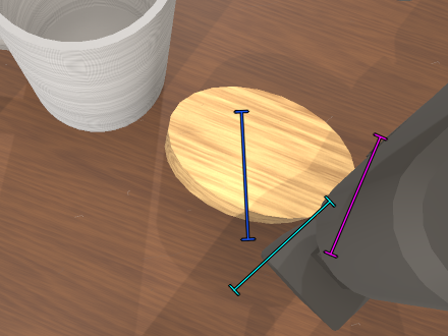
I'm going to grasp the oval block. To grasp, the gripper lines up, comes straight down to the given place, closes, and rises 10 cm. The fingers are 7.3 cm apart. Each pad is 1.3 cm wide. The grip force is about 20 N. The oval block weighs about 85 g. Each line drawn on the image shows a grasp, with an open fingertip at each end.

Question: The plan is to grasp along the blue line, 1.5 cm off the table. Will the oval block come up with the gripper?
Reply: No
